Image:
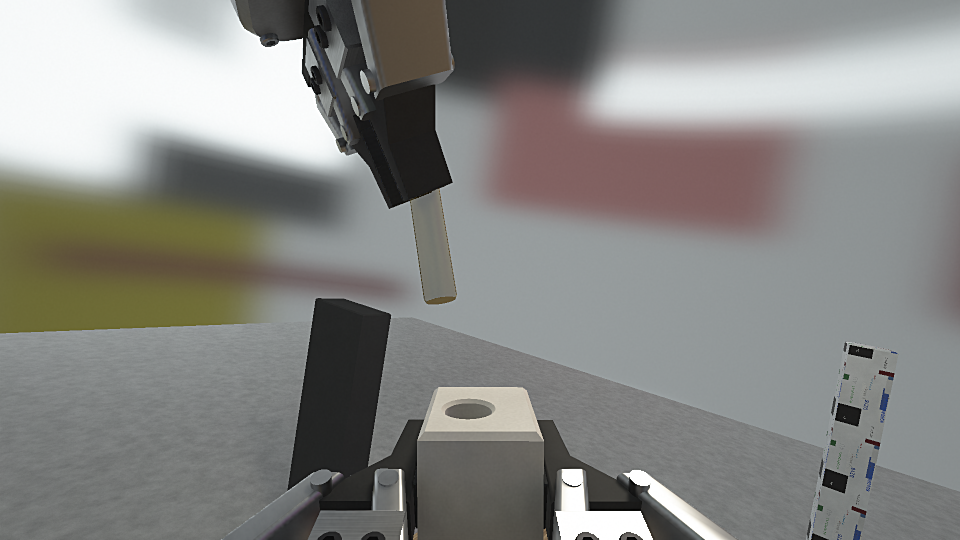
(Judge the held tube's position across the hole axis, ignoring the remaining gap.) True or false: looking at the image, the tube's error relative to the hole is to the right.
False
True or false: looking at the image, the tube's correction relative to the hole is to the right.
True
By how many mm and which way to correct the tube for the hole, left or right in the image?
7.2 mm right
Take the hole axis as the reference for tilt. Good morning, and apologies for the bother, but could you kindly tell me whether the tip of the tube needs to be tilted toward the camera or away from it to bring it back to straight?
Away
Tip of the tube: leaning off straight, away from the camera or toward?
Toward
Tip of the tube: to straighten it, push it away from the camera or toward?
Away
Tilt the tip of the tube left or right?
Left
